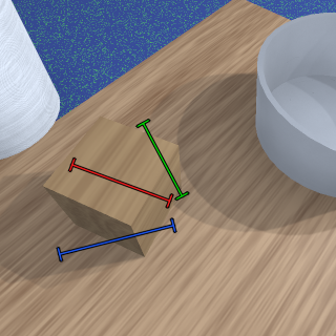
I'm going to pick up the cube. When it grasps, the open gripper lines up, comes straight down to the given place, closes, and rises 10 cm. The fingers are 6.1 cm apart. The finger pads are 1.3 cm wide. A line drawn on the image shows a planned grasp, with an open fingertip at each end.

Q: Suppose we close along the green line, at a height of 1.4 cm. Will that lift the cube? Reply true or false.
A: false
